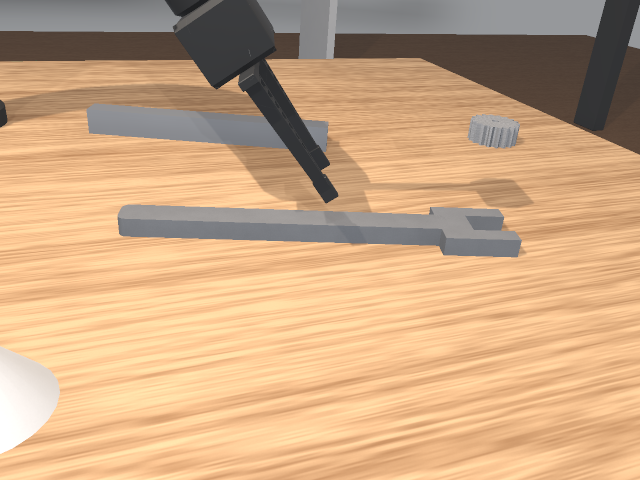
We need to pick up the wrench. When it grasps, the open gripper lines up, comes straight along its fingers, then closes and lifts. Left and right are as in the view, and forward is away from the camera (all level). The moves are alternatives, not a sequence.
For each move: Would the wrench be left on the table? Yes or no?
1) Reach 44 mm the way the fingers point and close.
No
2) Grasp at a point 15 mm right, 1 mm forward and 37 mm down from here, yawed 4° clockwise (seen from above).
No
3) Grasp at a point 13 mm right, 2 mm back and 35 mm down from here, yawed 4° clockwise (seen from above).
No
